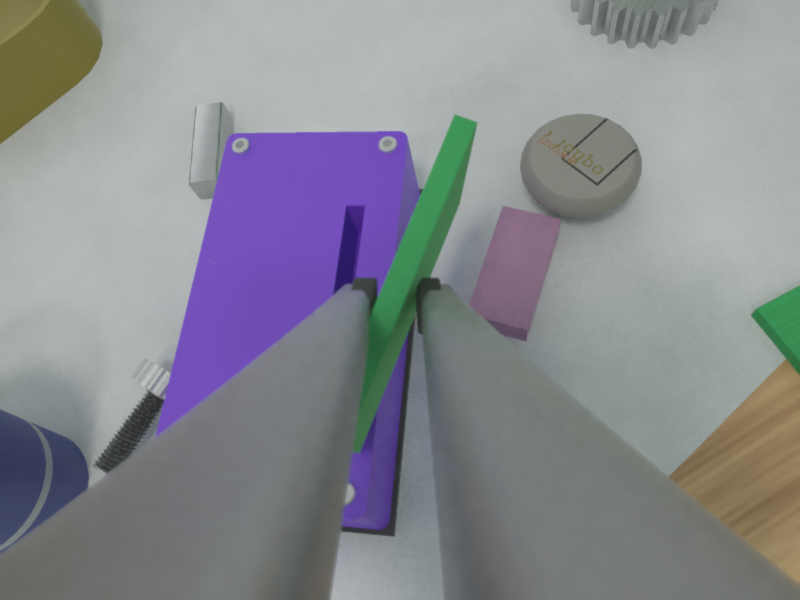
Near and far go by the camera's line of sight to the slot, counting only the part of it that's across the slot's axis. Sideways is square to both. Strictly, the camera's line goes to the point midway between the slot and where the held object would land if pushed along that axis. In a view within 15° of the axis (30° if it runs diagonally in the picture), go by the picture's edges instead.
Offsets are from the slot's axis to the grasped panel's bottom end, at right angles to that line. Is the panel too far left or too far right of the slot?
right

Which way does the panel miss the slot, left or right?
right

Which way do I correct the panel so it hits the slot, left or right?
left

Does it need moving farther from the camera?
Yes.

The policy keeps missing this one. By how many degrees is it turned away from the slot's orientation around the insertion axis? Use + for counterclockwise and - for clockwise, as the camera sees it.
-17°

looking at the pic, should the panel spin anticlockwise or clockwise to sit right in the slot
anticlockwise

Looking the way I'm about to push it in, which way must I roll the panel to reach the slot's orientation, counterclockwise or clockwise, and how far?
Counterclockwise, 17°.

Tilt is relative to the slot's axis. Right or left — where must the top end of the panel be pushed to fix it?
It must be pushed to the left.

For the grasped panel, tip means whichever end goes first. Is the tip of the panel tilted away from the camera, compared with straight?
Yes

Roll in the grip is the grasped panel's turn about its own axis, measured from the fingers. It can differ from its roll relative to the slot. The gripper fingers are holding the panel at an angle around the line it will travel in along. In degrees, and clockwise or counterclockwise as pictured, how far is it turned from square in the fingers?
22 degrees, clockwise
